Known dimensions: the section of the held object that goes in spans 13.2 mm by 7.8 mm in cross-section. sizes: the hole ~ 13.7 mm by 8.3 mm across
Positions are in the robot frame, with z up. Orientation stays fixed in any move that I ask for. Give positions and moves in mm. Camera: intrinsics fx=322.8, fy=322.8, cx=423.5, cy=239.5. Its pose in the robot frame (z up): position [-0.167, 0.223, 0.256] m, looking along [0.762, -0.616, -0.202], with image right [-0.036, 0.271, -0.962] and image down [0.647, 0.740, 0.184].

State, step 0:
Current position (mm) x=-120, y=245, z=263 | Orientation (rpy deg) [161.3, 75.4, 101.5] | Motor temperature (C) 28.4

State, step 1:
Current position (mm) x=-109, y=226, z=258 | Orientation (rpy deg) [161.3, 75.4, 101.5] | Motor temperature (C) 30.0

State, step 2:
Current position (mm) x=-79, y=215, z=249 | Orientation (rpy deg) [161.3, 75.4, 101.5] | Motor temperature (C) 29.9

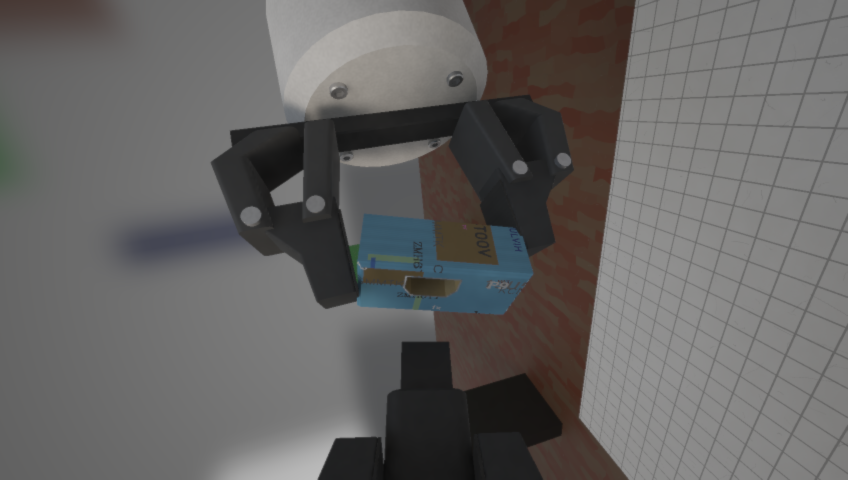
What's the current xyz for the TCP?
x=-79, y=215, z=249

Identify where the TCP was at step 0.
x=-120, y=245, z=263
